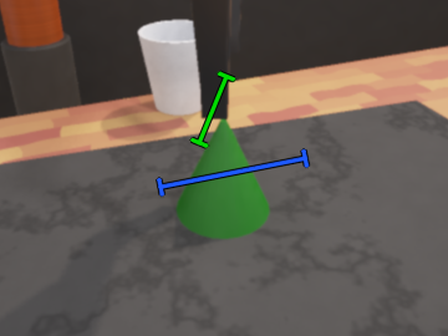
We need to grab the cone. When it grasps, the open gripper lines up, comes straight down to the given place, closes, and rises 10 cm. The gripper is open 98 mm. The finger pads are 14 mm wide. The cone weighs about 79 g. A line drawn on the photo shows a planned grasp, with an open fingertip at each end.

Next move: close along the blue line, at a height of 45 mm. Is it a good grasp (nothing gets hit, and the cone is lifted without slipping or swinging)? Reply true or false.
false
